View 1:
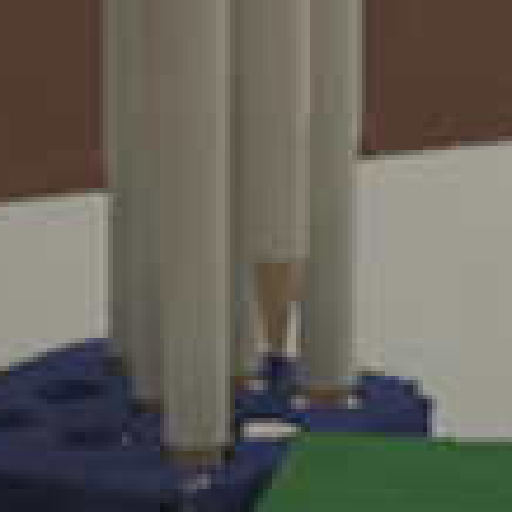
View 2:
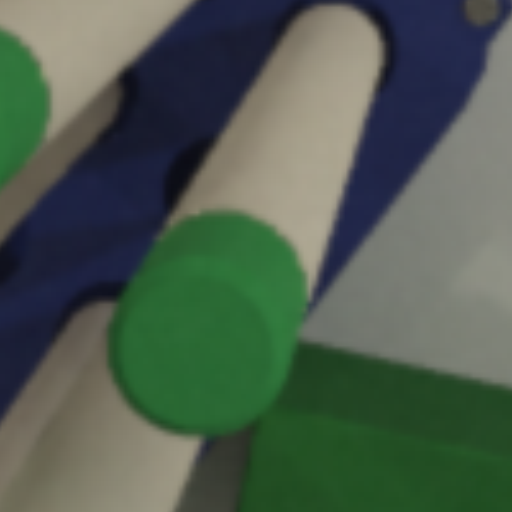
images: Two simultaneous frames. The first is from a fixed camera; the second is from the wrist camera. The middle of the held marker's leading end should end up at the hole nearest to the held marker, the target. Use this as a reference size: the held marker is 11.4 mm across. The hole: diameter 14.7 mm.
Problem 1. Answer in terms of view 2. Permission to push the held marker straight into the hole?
No. Shift the held marker 2.4 mm left. Then push it straight in.
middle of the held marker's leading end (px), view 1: (276, 383)
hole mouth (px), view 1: (263, 424)
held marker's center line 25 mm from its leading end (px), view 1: (276, 253)
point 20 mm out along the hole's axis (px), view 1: (263, 321)
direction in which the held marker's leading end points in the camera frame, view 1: [-0.05, 0.97, 0.22]
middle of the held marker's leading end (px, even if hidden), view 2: (237, 211)
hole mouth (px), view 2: (223, 197)
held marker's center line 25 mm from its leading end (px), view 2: (210, 265)
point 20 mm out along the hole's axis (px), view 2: (202, 236)
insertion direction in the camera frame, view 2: [0.01, -0.06, 1.00]
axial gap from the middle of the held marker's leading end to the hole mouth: 7.9 mm
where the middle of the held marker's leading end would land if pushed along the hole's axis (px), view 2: (244, 196)
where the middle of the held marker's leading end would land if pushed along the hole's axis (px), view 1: (276, 424)
